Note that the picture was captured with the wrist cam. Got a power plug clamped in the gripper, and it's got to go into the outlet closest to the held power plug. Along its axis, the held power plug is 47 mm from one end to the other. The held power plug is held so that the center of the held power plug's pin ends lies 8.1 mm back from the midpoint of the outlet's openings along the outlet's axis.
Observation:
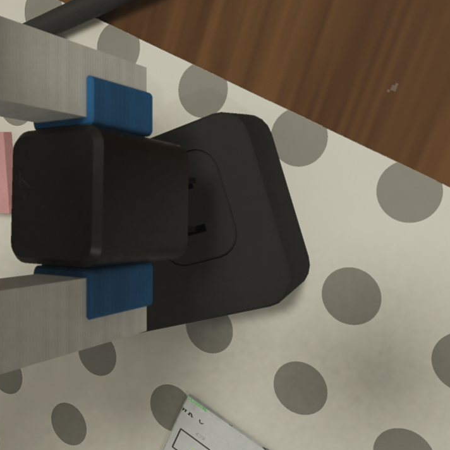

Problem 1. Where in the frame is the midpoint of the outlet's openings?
(188,208)

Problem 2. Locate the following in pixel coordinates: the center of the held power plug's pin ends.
(186,204)

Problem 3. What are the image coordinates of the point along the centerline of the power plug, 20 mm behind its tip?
(139,201)

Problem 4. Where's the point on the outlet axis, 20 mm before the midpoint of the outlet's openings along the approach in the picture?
(151,218)

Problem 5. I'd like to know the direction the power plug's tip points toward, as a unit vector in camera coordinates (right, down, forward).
[0.51, 0.03, 0.86]

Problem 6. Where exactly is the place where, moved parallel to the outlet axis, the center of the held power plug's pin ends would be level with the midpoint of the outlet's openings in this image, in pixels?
(199,201)

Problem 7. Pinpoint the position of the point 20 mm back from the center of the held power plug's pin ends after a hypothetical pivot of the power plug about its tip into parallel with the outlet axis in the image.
(146,214)

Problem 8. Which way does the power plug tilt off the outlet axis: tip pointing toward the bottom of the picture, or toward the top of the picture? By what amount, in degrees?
10 deg down

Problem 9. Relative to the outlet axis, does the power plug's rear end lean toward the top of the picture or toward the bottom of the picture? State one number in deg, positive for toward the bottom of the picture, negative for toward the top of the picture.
-10

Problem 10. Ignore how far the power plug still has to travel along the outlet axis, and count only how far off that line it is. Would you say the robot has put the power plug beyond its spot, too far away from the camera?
No

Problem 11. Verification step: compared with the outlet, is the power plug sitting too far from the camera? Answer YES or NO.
NO

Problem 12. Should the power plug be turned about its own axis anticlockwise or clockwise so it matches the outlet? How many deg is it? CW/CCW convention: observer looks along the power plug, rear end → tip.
15 deg anticlockwise

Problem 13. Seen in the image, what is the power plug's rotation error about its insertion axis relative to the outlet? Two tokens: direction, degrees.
clockwise 15

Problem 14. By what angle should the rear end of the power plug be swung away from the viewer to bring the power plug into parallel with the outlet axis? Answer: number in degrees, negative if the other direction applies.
-4

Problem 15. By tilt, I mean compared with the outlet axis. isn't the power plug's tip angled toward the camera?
yes
